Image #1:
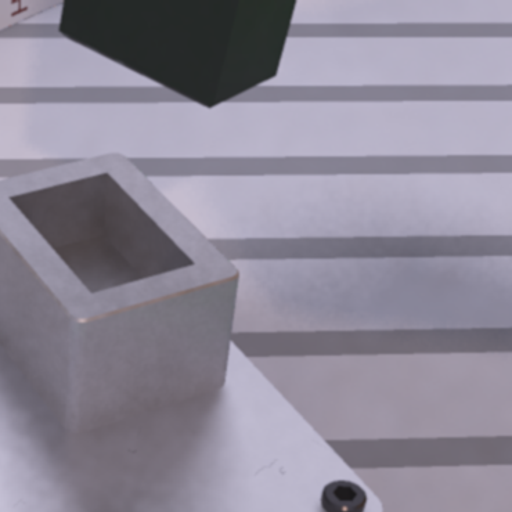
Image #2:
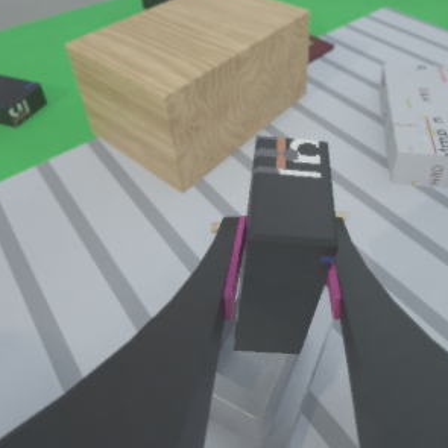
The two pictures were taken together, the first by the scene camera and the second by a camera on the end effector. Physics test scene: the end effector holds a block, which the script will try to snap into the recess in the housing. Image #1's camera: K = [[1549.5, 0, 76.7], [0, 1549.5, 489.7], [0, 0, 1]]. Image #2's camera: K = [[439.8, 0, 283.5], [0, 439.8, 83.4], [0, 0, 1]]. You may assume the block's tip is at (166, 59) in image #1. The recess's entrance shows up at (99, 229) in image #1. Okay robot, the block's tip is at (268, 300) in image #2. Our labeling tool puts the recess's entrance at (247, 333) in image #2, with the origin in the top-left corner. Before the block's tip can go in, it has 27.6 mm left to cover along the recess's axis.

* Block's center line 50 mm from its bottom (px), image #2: (293, 185)
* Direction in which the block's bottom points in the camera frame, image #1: [-0.17, 0.75, 0.64]

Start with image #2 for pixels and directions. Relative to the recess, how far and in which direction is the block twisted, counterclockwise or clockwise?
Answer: It's twisted 25° counterclockwise.

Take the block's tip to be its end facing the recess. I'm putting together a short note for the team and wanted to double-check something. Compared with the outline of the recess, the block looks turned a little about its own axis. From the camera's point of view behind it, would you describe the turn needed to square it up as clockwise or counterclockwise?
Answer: Clockwise
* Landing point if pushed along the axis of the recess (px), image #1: (152, 221)
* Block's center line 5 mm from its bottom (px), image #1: (173, 26)
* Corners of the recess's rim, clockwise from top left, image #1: (8, 197), (107, 172), (195, 264), (91, 293)
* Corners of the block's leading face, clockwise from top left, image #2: (244, 256), (294, 260), (295, 351), (237, 348)
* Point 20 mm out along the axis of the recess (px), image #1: (106, 114)
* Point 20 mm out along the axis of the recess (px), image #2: (244, 298)

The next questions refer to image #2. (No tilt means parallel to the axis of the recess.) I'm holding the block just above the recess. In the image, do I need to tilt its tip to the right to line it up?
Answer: Yes

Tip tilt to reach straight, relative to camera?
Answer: 5° toward the camera.

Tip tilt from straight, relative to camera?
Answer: 5° away from the camera.

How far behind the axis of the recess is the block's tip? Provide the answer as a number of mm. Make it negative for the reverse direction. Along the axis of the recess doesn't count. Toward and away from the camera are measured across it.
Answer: -6

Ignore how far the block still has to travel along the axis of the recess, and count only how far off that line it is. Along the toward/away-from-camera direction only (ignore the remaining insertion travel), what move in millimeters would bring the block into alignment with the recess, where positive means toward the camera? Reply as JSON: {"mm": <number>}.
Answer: {"mm": -6}
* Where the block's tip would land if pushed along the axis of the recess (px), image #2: (269, 349)
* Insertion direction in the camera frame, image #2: [0.00, 0.83, 0.56]
